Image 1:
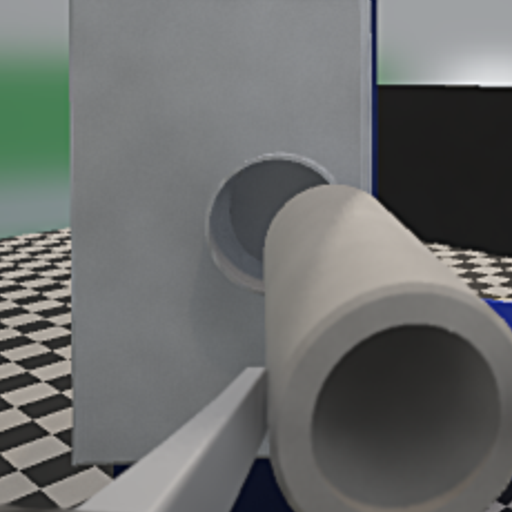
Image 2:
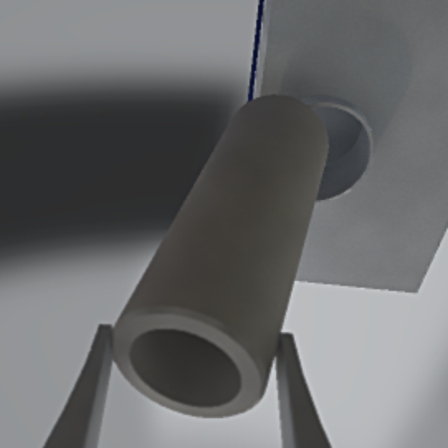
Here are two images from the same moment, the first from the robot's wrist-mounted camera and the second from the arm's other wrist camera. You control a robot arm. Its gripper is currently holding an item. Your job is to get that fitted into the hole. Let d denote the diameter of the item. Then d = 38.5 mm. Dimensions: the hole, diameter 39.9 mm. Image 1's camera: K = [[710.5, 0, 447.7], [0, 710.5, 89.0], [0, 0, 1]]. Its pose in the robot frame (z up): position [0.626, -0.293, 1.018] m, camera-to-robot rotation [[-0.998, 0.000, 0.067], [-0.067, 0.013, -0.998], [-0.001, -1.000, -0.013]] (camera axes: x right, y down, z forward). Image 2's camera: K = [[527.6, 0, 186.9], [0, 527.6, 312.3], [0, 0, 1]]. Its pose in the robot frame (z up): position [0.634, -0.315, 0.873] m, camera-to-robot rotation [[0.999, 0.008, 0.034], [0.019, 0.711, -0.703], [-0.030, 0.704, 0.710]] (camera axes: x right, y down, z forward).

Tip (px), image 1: [331, 250]
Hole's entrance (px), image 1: [277, 225]
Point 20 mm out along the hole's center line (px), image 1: [264, 240]
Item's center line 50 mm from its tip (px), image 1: [353, 298]
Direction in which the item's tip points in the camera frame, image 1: [-0.26, 0.00, 0.97]
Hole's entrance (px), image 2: [316, 156]
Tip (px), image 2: [275, 146]
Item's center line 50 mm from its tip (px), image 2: [244, 222]
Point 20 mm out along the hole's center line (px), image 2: [319, 184]
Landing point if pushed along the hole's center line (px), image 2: [275, 138]
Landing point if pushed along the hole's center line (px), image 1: [333, 245]

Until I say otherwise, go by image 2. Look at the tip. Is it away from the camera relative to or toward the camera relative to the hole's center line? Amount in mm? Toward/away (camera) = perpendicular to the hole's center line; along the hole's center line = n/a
Toward, 9.6 mm

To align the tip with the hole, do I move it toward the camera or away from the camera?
Away

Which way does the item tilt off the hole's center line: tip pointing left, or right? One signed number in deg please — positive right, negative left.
11

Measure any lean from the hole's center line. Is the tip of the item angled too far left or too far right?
Too far right

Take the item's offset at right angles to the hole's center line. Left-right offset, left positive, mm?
15.0 mm

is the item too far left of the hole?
yes
